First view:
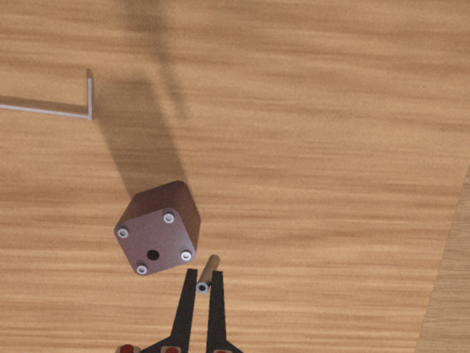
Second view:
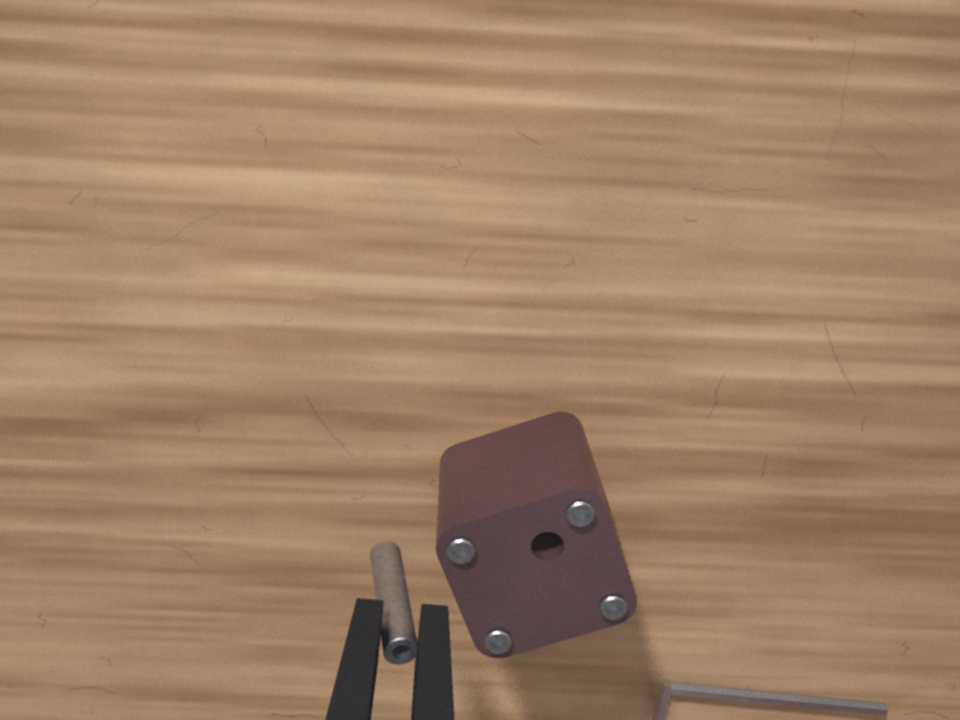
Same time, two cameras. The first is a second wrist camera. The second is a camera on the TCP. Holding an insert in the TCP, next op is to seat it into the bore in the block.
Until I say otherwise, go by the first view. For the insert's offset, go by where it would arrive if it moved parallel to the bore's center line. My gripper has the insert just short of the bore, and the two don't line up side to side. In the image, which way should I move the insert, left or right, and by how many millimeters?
Left, 33.8 mm

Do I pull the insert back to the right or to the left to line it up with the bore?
left

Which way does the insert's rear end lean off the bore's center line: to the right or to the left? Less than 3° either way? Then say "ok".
left

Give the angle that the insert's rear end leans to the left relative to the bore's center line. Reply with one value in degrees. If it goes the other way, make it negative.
+11

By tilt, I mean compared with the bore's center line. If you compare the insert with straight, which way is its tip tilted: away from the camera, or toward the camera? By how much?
Away from the camera, 4 degrees
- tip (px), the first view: (214, 259)
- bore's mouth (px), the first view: (153, 255)
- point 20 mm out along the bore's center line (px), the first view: (145, 277)
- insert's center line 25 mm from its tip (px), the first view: (203, 283)
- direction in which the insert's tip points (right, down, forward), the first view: [0.15, -0.24, 0.96]
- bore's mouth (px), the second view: (547, 546)
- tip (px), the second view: (385, 553)
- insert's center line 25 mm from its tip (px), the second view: (398, 637)
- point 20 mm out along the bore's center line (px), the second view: (556, 601)
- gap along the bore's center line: 0.0038 m
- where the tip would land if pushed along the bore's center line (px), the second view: (386, 544)
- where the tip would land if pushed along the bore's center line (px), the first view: (214, 255)

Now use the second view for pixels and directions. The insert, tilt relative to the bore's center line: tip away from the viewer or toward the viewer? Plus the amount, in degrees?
toward, 6°

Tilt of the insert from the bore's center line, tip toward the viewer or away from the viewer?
toward
